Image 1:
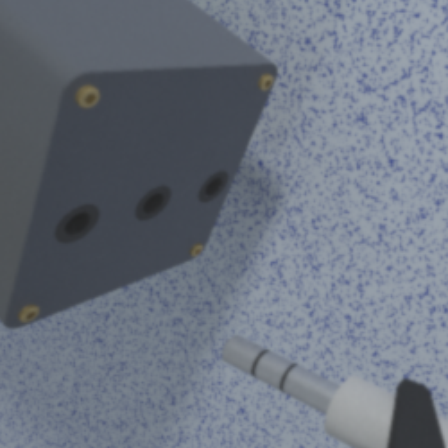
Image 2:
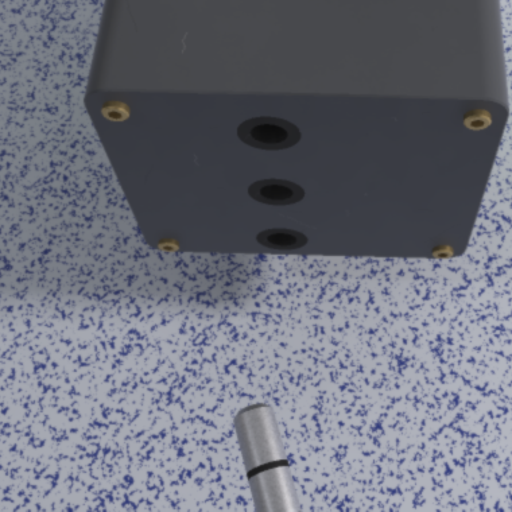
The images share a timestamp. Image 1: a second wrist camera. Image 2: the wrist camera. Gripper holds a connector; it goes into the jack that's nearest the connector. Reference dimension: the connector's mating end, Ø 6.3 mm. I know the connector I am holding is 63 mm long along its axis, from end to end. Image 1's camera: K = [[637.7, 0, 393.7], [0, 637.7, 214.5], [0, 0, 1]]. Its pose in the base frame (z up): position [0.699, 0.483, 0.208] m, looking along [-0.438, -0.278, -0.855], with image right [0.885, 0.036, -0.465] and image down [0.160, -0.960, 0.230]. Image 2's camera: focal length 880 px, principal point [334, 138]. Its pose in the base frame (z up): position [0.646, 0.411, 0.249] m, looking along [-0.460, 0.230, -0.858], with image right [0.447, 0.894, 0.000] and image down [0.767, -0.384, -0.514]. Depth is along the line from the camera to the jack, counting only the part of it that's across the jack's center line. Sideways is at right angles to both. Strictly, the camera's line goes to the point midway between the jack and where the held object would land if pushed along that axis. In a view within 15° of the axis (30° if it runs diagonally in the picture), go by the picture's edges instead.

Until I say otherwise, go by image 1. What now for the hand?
Swing the connector's tail end 13° down in the image and 15° farther from the camera, pivoting on its tip. Move the connector 2.8 mm down in the image and 2.3 mm closer to the camera. Then slide it straight in.
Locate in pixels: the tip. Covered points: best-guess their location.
[229, 346]
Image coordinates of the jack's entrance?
[77, 223]
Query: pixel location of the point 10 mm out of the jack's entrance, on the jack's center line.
[105, 249]
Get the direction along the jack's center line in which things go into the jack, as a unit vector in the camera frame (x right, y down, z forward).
[-0.76, -0.59, 0.25]
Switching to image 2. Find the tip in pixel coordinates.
[251, 408]
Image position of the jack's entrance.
[269, 133]
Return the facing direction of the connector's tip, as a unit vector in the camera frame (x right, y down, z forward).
[-0.30, -0.81, 0.50]
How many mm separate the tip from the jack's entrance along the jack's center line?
47.2 mm
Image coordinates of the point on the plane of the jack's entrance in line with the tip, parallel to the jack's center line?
[271, 144]
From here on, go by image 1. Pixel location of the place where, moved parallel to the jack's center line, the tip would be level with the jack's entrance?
[91, 219]
